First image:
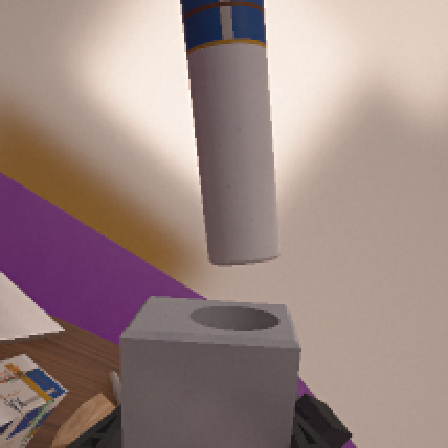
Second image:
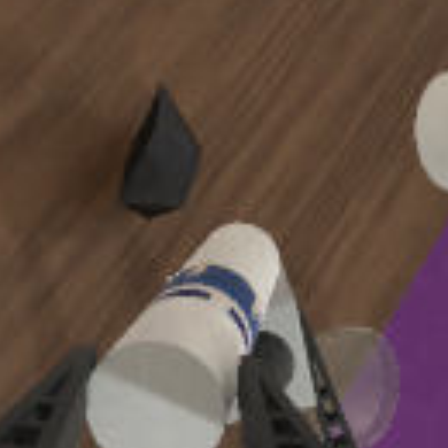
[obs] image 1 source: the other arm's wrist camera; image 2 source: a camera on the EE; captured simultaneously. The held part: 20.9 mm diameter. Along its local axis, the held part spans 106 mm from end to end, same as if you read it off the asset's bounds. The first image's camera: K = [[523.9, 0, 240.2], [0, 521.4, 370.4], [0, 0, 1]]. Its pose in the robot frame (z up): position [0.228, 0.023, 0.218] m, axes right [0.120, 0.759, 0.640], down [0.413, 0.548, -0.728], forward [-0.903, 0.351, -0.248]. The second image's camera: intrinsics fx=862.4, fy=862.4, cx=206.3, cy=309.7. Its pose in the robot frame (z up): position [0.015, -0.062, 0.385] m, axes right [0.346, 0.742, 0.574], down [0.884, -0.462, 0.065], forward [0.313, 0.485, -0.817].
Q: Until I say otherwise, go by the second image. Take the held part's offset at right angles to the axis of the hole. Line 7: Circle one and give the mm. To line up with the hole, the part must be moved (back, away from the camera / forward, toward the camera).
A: Back, away from the camera, 33 mm
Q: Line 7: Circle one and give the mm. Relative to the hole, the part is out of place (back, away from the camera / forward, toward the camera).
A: Forward, toward the camera, 33 mm
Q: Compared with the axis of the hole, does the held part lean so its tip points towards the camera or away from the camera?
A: away
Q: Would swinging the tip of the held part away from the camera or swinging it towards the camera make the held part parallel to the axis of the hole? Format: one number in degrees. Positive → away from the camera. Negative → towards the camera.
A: -3
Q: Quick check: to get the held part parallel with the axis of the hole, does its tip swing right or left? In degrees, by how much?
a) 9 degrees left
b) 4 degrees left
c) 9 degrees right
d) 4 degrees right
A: a
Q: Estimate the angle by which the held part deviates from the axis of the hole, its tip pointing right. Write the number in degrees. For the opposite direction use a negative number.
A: 9
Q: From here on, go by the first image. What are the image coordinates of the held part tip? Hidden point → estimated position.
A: (244,260)
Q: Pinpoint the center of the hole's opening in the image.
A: (234,317)
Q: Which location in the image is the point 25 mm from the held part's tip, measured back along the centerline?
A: (236,169)
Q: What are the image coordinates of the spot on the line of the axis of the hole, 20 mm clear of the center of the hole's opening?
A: (240,231)
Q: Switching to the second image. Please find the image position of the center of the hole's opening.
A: (256,366)
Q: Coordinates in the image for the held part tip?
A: (240,261)
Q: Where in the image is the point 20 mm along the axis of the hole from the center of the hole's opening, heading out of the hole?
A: (261,392)
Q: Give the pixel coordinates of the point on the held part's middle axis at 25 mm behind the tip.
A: (227,283)
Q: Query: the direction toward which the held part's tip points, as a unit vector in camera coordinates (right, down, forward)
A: [0.15, -0.26, 0.95]
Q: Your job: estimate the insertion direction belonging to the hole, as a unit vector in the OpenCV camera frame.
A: [-0.01, -0.28, 0.96]
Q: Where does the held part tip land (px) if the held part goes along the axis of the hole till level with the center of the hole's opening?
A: (238,254)
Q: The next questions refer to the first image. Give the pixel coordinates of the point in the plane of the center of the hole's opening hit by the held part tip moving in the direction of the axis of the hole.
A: (242,288)
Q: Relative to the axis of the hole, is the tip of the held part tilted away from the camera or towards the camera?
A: towards
